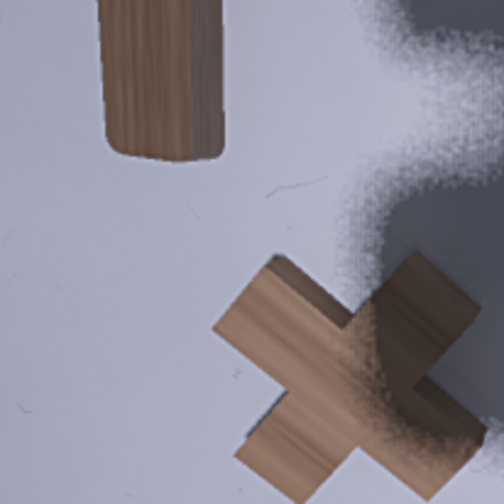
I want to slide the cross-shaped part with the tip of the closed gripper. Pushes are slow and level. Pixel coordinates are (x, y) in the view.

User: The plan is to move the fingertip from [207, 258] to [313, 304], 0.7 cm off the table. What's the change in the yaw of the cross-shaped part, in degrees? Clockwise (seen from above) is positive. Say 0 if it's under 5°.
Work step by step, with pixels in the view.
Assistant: In the view, it goes mostly right.
The center of mass is at [357, 381].
The push's line passes above the center of mass.
Pushing right, above the center of mass, turns it clockwise.
Answer: 15
